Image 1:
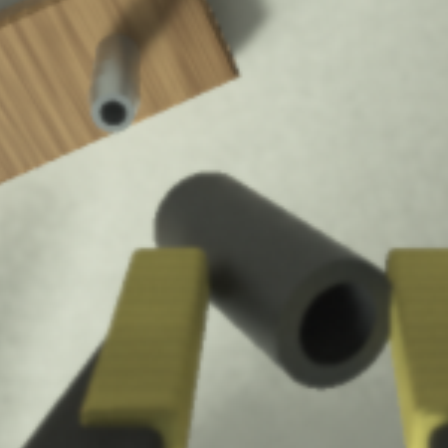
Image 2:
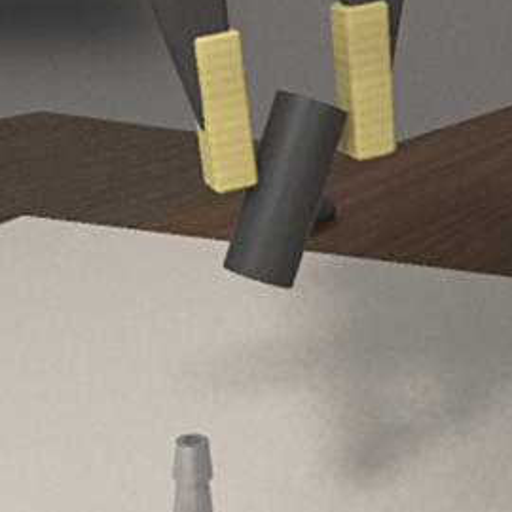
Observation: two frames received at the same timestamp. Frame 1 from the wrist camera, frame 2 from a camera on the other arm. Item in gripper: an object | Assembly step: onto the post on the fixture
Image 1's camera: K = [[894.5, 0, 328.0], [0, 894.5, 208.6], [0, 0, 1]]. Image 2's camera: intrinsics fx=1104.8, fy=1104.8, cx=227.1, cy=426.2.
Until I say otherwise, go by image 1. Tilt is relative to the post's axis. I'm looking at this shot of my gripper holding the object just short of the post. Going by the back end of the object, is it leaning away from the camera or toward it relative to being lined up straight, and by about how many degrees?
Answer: Toward the camera, 7°
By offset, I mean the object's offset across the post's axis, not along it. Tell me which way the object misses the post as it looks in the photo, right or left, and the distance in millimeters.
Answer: Right, 10.5 millimeters
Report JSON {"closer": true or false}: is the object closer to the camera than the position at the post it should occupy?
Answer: {"closer": false}
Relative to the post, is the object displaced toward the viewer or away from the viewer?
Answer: Away from the viewer
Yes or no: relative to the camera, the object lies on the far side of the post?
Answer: Yes
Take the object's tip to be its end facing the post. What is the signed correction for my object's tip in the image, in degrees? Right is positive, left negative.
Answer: 20°
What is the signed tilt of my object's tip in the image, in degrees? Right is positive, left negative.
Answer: -20°
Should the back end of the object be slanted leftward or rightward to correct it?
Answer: It should be slanted leftward.
